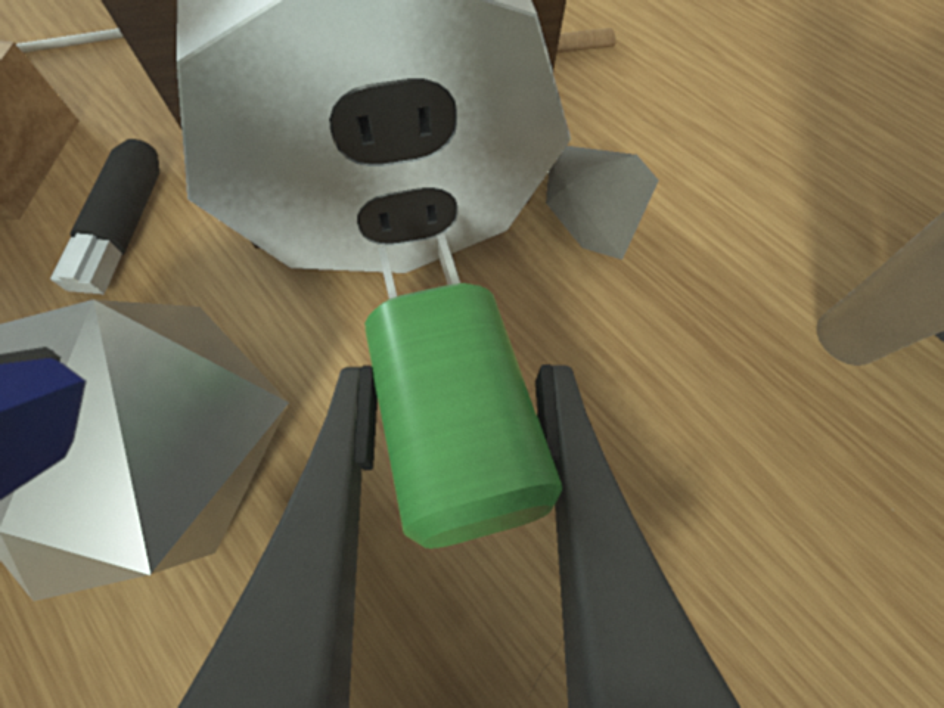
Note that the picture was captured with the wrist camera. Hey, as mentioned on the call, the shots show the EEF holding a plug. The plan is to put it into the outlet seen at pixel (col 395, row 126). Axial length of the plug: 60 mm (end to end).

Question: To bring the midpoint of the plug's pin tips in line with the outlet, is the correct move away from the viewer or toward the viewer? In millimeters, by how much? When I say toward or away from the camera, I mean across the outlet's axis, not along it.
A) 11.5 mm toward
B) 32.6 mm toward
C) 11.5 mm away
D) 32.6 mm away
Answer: A

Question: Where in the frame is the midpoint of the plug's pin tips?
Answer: (412, 249)

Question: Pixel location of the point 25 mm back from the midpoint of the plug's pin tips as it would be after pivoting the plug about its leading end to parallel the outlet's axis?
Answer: (434, 354)

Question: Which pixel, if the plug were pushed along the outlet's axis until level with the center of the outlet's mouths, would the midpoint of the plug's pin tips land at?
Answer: (395, 166)

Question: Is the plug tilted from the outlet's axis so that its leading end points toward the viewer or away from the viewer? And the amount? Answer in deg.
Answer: 7° away

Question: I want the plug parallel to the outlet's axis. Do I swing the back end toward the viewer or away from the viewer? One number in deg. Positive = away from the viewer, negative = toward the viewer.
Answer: 7

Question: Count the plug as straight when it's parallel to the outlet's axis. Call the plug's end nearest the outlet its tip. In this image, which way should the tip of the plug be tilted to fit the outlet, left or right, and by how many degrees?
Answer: Right, 3 degrees

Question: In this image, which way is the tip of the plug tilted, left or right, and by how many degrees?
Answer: Left, 3 degrees

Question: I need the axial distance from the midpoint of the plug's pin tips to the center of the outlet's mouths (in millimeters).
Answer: 23.7

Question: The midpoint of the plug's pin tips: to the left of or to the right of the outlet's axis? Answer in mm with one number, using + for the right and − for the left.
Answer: -1.9

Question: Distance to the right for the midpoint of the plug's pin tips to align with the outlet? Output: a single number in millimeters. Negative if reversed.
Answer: 1.9

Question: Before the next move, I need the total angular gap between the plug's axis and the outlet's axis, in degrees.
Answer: 7
